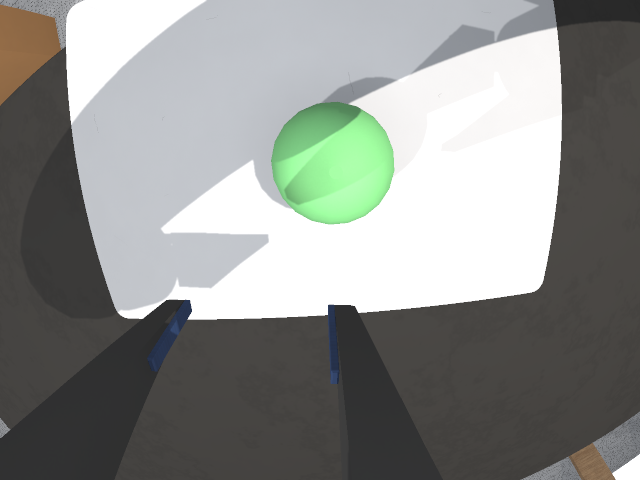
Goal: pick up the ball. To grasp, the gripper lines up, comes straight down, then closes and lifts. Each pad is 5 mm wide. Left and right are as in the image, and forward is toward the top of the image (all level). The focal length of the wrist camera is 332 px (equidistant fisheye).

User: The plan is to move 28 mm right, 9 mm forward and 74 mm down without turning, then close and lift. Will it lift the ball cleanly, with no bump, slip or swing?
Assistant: No

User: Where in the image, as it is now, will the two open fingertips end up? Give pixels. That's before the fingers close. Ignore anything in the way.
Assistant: (284, 220) and (375, 221)

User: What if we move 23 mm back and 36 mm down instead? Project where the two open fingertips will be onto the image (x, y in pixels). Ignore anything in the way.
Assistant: (223, 307) and (325, 310)

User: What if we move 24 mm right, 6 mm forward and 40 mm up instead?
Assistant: (226, 372) and (428, 372)
